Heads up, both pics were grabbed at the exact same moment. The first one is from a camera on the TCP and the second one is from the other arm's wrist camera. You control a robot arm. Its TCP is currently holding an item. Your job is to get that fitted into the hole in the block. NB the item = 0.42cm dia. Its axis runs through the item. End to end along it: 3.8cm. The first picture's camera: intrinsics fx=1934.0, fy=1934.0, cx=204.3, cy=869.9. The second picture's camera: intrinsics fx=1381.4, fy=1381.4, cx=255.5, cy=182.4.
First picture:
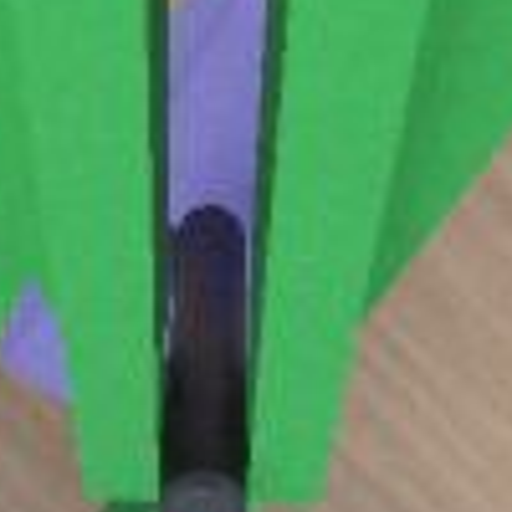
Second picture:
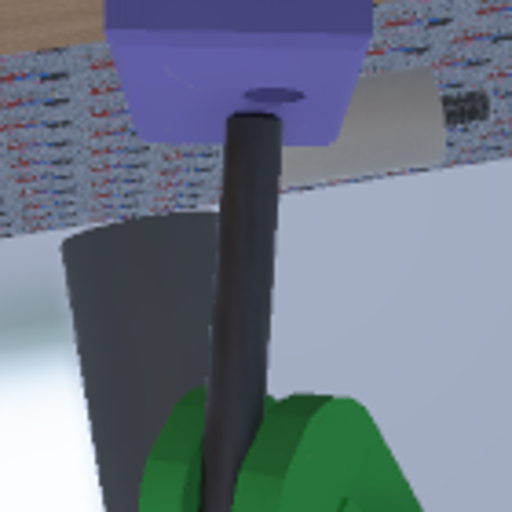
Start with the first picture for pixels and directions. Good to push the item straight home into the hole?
Not yet. Swing the item's rear end 4 degrees to the left and 4 degrees away from the viewer, pivoting on its tip. Move the item 2.1 mm to the left and 2.5 mm away from the viewer. Then push it straight in.
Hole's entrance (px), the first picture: (168, 260)
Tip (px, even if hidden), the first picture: (210, 236)
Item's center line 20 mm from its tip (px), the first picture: (206, 365)
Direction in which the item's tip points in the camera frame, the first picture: [0.01, -0.61, 0.80]
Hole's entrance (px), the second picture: (273, 95)
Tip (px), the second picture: (255, 114)
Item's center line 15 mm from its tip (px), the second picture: (241, 322)
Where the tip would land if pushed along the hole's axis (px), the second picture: (255, 105)
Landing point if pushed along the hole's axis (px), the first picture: (211, 232)
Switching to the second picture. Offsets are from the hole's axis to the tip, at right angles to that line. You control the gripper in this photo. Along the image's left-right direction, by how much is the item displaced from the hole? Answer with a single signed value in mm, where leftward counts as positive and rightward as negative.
+1.3 mm
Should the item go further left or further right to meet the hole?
right
